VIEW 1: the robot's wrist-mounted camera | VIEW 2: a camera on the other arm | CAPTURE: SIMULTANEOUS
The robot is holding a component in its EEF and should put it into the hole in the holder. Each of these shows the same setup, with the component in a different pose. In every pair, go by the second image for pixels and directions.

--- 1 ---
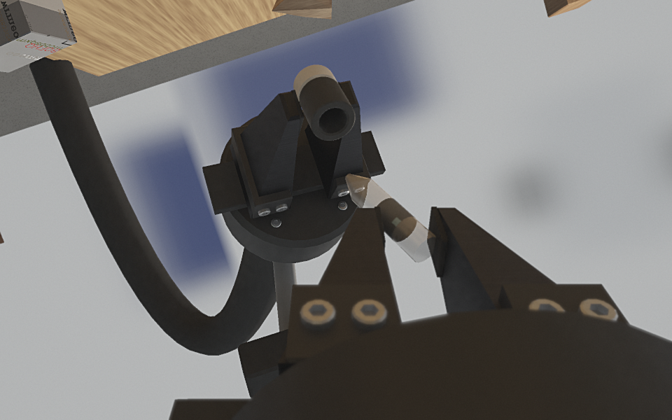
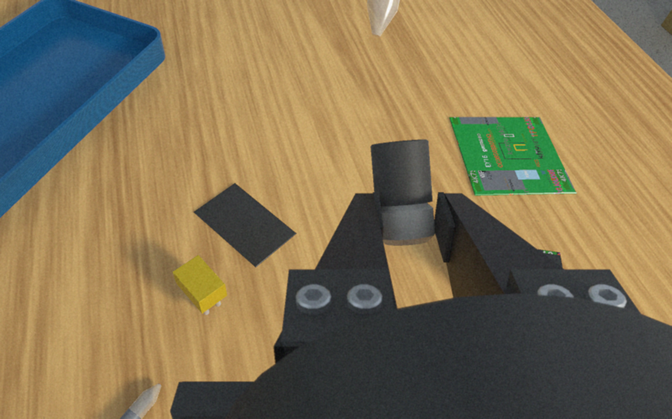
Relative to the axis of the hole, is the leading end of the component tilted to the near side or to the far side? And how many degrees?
2.8° to the near side

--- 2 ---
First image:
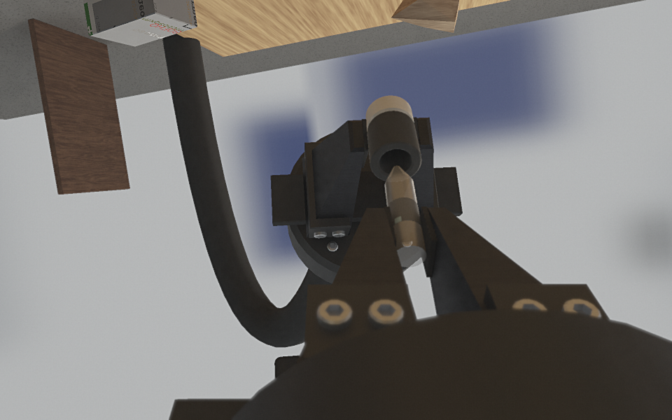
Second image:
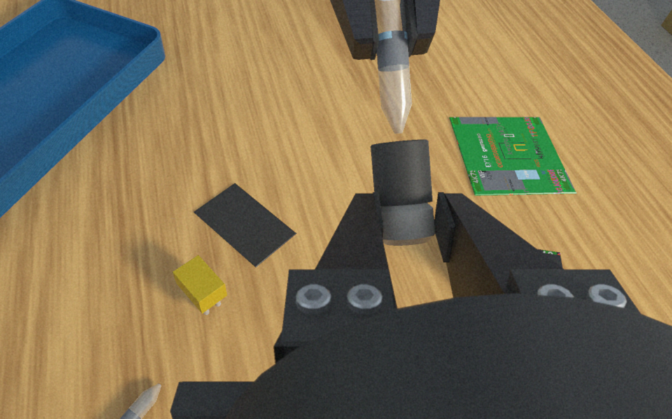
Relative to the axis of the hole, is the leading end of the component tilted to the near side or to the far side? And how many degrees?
0.0°
